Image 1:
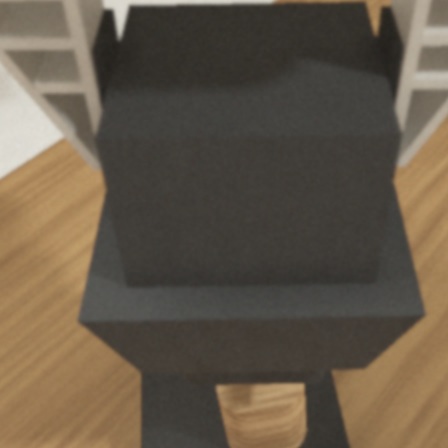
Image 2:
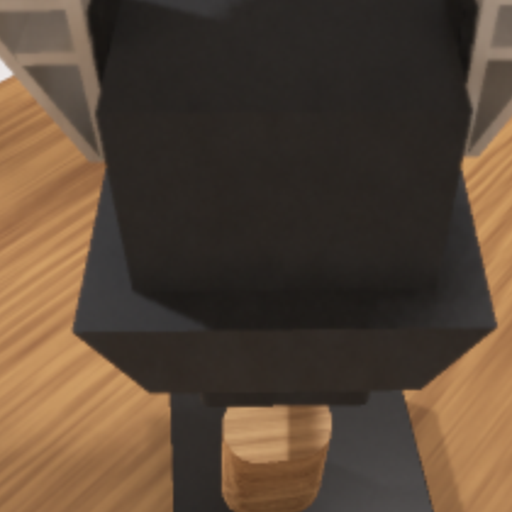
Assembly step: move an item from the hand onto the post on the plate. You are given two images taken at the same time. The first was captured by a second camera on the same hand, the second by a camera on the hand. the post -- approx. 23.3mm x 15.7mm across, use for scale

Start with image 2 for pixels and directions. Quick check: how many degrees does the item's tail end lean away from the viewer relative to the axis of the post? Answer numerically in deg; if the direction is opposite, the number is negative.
-1
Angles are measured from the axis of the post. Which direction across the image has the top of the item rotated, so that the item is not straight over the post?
Left
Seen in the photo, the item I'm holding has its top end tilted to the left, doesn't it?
Yes
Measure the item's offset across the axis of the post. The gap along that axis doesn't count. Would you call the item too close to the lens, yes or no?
No
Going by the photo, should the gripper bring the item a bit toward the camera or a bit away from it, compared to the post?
A bit toward the camera, 2 mm.
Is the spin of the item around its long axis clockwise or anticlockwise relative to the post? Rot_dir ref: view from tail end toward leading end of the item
clockwise
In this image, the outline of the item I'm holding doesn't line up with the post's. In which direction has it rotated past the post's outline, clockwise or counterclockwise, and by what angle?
Clockwise, 7°.
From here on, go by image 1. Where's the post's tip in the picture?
(260, 381)
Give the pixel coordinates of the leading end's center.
(253, 336)
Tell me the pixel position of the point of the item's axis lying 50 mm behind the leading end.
(250, 195)
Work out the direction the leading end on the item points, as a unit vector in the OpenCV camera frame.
[0.01, 0.78, 0.62]
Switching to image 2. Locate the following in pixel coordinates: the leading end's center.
(284, 347)
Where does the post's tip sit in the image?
(277, 423)
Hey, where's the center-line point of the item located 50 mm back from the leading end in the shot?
(284, 178)
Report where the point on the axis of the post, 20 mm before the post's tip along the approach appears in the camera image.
(283, 375)
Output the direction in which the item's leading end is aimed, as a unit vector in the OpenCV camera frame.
[0.00, 0.76, 0.65]
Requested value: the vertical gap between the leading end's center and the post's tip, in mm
26 mm
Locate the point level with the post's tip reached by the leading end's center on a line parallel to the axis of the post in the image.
(277, 412)
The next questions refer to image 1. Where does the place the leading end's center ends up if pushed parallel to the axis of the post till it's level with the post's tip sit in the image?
(260, 389)
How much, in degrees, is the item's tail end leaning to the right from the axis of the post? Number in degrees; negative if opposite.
4
